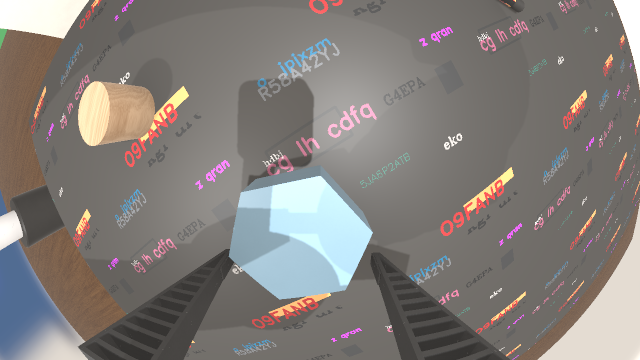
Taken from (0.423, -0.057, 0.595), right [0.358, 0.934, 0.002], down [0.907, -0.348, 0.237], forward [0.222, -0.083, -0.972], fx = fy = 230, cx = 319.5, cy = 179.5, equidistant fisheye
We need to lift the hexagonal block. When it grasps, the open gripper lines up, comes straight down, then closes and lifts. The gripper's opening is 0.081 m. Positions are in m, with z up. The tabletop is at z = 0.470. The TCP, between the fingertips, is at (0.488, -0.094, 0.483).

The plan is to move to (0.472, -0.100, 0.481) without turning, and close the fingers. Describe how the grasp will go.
A finger hits the hexagonal block on the way in.

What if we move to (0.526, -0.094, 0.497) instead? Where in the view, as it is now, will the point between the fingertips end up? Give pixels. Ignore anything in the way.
(324, 317)

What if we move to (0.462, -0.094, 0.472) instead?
(285, 213)

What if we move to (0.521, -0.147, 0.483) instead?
(250, 312)
